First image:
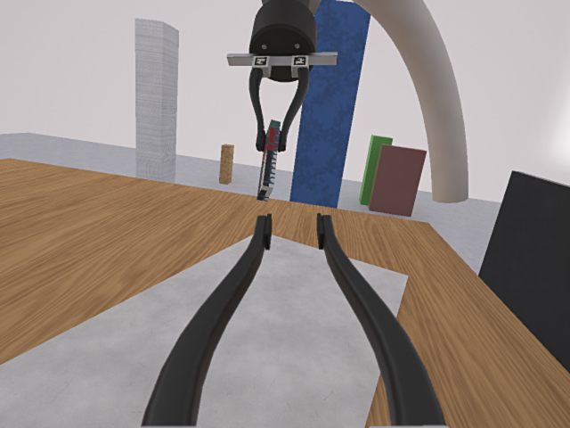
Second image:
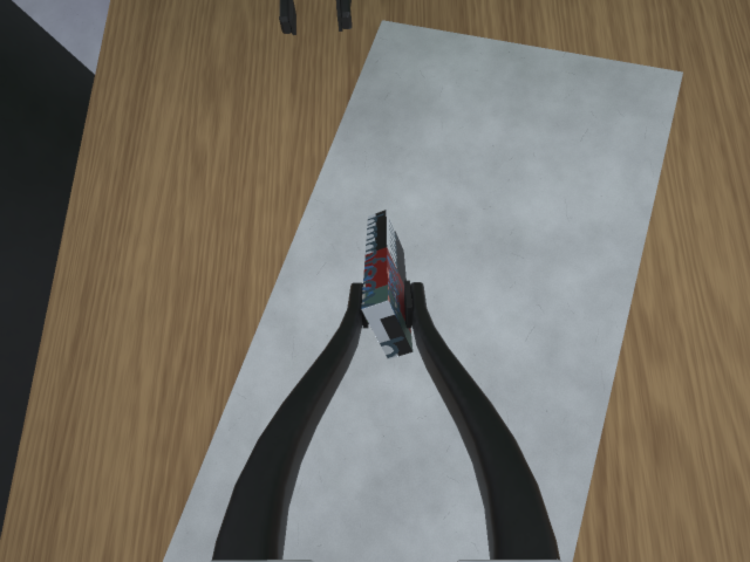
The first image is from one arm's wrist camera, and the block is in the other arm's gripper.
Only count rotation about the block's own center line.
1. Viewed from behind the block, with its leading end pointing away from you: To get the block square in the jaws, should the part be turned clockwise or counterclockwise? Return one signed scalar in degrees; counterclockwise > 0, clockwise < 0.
-21
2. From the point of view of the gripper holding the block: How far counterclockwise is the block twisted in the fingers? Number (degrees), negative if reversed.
+21
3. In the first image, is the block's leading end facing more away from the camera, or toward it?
Toward
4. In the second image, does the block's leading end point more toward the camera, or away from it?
Away
